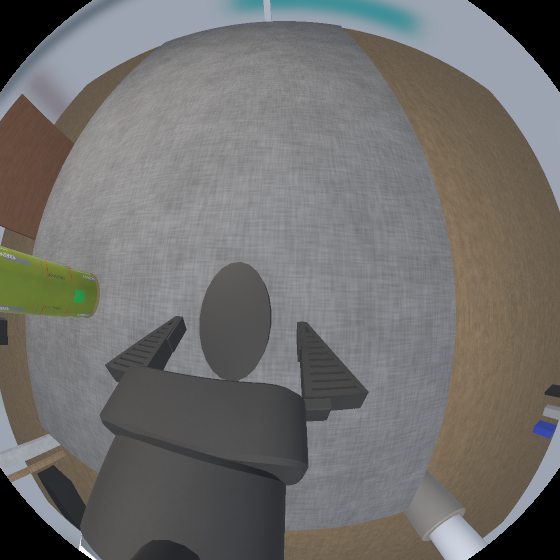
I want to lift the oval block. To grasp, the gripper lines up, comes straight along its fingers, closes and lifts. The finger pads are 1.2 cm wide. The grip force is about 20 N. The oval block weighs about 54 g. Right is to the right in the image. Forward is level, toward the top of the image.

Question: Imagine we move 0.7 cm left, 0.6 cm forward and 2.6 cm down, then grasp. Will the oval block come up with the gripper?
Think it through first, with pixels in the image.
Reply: Open fingertips: (191, 314) and (284, 318)
Their height above the table: 0.8 cm
Way in: clear.
The fingers overlap it by 1.3 cm from their tips.
Width at the pads: 5.3 cm
Once gripped, the pads press on it head-on.
Weight: about 54 g
Center of mass: (235, 322)
The pads can hold that.
Answer: Yes.
